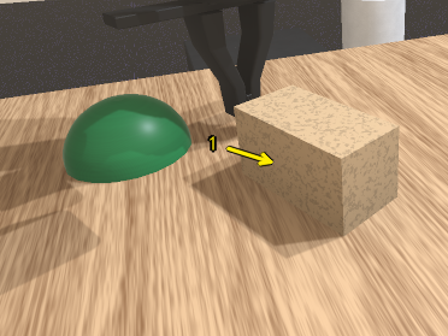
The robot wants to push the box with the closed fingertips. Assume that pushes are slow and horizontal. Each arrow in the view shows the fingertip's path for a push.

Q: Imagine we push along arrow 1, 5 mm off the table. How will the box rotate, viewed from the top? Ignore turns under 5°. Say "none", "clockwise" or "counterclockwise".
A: none
